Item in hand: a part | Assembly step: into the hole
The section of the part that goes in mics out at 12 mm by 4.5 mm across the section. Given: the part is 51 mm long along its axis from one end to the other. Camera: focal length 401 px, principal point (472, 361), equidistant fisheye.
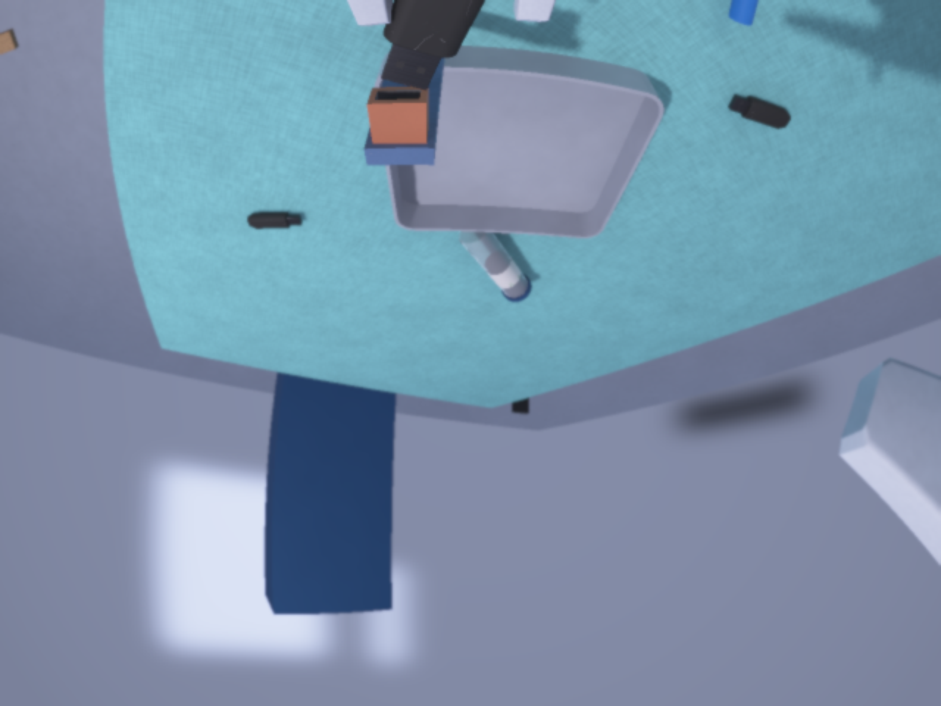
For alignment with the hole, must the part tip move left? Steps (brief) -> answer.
Tip at (404, 80), hole at (398, 94)
Gap along the axis ≈ 10.5 mm
Pushed straight in, it lands at (406, 112)
Its miss has a component of 7.0 px right
Scale that way ≈ 3.64 px/mm
Offset = 7.0 / 3.64 = 1.9 mm
Final answer: yes
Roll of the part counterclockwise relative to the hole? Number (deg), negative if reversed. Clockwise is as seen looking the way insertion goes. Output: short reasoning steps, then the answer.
Across its tip, its midline runs from (381, 74) to (427, 86)
Matched to the hole, that would run from (381, 74) to (427, 86)
So it's rolled about 0°
Final answer: 0
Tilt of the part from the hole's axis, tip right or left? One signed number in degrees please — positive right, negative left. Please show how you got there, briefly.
Tip at (404, 80)
20 mm back along its center line: (431, 15)
If it were straight, that would be at (401, 11)
The difference has a component of 30.4 px right
At about 4.58 px/mm, that's 30.4 / 4.58 = 6.6 mm
Its tail end leans asin(6.6 / 20) = 19° that way, so its tip points left
Final answer: -19
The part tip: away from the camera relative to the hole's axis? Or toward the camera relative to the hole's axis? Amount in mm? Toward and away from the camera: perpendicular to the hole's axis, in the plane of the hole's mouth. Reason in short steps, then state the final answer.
Tip at (404, 80), hole at (398, 94)
Gap along the axis ≈ 10.5 mm
Pushed straight in, it lands at (406, 112)
Its miss has a component of 18.2 px toward the camera
Scale that way ≈ 1.91 px/mm
Offset = 18.2 / 1.91 = 9.5 mm
Final answer: toward, 9.5 mm
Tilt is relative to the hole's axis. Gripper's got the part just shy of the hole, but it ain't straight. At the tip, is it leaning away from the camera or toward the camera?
Away
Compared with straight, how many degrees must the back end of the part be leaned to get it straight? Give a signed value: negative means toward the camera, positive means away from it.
+4°
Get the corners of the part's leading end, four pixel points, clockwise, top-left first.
(382, 70), (427, 82), (426, 91), (380, 79)
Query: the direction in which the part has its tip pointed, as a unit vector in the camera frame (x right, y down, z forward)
[-0.40, 0.28, 0.87]
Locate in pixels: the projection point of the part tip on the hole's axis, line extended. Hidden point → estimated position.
(395, 64)
